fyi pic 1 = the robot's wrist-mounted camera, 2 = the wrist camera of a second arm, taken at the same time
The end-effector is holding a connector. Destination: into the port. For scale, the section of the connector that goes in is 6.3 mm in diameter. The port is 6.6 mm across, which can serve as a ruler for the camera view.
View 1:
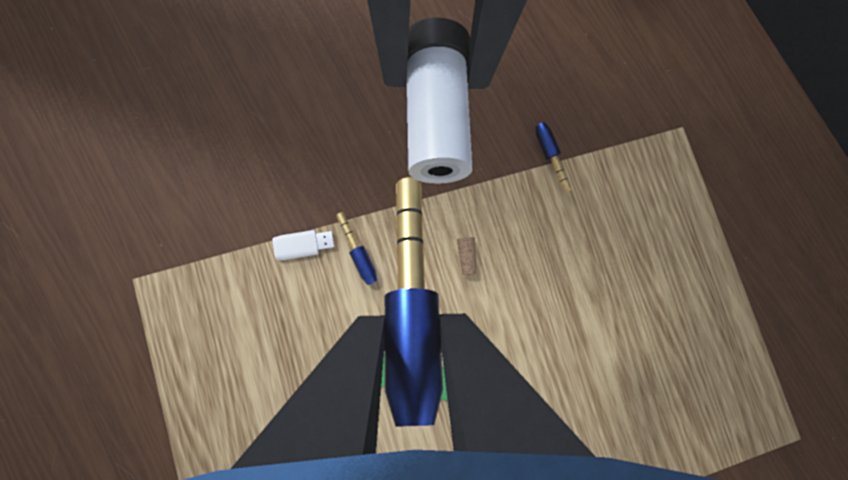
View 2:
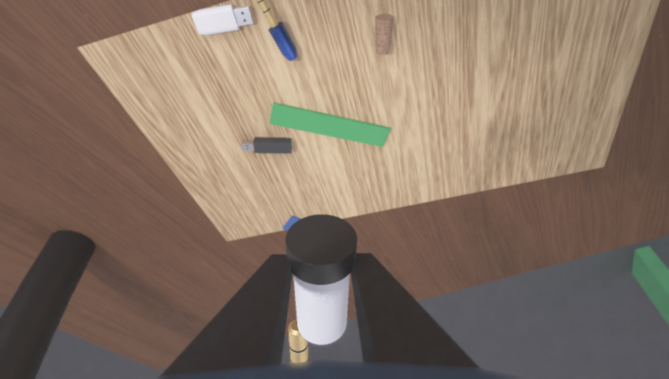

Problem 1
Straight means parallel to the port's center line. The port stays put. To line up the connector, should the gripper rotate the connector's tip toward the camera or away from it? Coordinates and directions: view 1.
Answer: Rotate the tip 7° toward the camera.
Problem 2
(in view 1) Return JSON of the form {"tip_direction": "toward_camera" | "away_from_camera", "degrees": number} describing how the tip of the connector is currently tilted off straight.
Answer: {"tip_direction": "away_from_camera", "degrees": 7}
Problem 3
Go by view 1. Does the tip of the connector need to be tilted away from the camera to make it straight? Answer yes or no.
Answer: no
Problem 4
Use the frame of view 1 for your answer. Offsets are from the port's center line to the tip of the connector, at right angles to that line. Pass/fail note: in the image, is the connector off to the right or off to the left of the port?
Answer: Off to the left
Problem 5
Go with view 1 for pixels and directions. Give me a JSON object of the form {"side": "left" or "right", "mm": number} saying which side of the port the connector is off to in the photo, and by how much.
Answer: {"side": "left", "mm": 8.2}
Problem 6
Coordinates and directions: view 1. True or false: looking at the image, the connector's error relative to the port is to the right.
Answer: False
